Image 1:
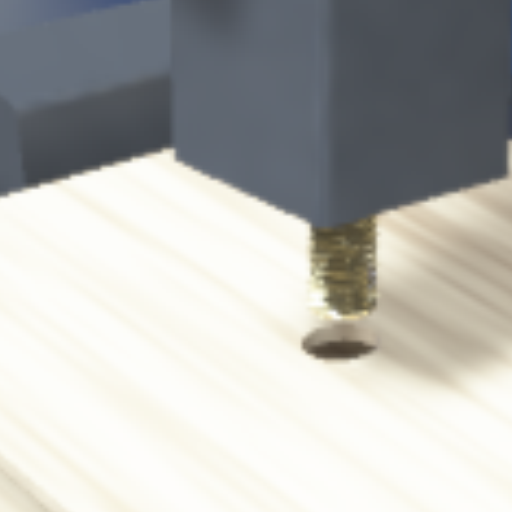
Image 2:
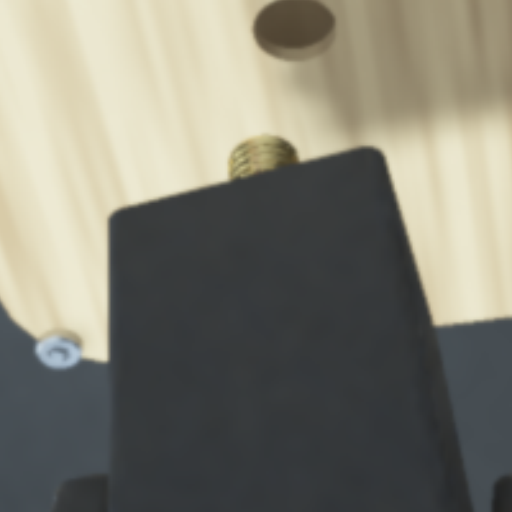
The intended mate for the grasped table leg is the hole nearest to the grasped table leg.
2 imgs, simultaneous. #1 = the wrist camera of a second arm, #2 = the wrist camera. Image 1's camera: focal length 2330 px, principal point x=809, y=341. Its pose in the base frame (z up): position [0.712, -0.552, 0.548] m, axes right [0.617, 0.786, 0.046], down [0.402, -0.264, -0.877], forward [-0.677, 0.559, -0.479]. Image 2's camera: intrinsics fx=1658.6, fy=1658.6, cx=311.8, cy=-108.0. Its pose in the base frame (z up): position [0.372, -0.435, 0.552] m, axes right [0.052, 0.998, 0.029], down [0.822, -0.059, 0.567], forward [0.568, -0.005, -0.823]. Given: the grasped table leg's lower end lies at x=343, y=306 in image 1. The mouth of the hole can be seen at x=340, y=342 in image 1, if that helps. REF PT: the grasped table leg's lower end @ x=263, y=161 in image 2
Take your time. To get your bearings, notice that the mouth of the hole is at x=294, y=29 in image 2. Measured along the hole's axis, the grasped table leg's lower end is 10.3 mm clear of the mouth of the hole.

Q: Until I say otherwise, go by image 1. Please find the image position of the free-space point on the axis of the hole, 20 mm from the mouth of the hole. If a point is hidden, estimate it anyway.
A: x=331, y=192
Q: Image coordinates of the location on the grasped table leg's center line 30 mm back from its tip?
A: x=342, y=56
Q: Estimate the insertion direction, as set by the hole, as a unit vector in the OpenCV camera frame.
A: [-0.05, 0.88, 0.48]
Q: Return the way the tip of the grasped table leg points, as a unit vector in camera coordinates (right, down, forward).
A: [-0.08, 0.91, 0.41]
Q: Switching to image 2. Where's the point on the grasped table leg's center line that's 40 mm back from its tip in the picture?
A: x=298, y=465
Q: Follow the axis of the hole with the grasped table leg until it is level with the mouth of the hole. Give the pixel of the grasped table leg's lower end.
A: x=262, y=96
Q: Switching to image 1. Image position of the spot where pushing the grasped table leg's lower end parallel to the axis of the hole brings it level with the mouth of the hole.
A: x=347, y=384
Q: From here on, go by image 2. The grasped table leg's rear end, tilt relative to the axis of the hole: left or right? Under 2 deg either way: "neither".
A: Right
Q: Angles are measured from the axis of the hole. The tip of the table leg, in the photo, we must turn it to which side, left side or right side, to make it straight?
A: right
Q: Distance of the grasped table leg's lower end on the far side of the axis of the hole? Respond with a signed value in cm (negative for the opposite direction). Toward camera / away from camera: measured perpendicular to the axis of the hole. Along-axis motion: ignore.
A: 0.97
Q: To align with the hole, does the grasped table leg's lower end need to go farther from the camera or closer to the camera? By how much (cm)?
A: Closer, 0.97 cm
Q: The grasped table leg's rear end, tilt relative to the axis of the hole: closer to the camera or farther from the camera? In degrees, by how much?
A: Closer, 2 deg
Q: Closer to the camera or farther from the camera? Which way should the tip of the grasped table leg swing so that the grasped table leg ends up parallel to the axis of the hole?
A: Closer
